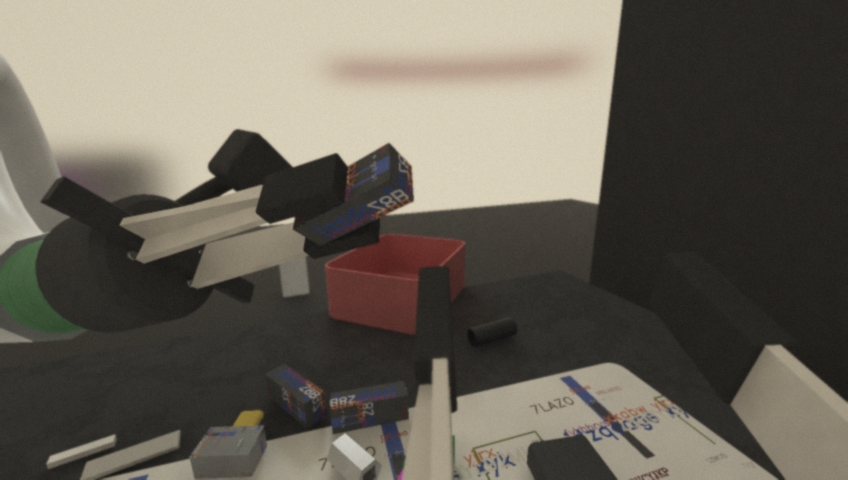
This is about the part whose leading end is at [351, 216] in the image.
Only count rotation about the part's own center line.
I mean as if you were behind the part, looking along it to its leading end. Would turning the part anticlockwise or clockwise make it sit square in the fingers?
Anticlockwise

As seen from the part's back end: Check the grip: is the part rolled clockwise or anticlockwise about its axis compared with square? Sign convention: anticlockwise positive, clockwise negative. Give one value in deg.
-13

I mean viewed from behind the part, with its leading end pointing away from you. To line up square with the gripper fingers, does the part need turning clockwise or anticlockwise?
Anticlockwise

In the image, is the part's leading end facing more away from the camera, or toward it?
Toward

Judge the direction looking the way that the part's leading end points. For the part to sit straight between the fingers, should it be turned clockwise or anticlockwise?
Anticlockwise
